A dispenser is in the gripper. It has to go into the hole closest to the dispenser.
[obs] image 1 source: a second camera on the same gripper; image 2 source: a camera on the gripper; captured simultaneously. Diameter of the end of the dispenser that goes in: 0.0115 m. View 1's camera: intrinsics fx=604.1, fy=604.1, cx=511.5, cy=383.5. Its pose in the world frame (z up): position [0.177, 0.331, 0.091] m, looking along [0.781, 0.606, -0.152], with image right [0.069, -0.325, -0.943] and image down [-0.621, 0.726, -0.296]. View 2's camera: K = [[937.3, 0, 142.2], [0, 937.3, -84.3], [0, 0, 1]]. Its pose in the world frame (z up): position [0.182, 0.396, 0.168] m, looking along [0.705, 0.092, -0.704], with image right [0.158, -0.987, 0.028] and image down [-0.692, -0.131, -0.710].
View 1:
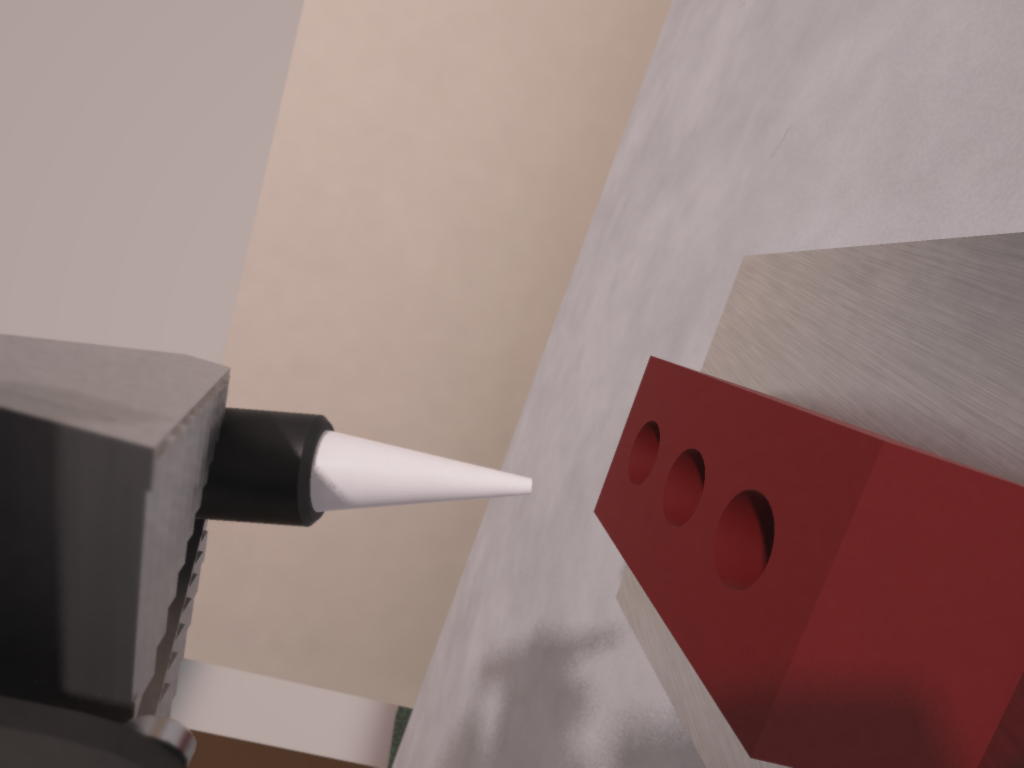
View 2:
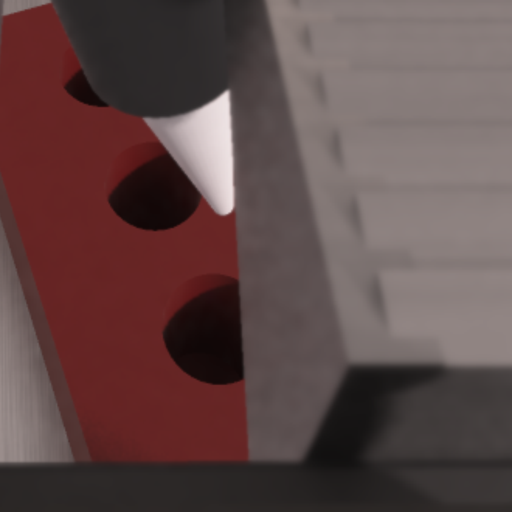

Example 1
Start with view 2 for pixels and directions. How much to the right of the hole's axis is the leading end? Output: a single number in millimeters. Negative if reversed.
-2.0

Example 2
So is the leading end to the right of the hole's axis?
No

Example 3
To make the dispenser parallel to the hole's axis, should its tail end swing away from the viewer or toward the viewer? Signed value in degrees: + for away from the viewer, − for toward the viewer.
3.6

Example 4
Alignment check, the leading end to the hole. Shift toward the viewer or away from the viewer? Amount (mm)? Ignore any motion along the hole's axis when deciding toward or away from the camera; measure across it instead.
0.1 mm toward

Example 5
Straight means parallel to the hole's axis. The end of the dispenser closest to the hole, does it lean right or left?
It leans right.
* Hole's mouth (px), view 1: (742, 538)
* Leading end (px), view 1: (531, 486)
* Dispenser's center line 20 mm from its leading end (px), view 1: (391, 475)
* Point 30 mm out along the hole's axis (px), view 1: (554, 484)
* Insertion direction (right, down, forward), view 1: [0.94, 0.30, 0.15]
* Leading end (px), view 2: (223, 205)
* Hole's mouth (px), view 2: (216, 327)
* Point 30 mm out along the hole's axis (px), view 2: (238, 222)
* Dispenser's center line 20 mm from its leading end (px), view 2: (189, 107)
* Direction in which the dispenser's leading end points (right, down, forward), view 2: [0.23, 0.69, 0.69]
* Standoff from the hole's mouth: 32.8 mm
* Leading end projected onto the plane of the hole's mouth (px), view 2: (202, 322)
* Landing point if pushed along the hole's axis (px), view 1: (734, 545)

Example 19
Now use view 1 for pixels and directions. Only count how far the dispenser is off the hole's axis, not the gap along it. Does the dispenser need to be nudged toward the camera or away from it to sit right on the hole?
Toward it

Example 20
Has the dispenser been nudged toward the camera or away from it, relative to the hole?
Away from it

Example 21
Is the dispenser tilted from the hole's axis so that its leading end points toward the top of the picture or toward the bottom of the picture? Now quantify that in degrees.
11.6° up

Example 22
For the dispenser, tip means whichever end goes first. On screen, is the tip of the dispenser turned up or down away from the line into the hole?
up
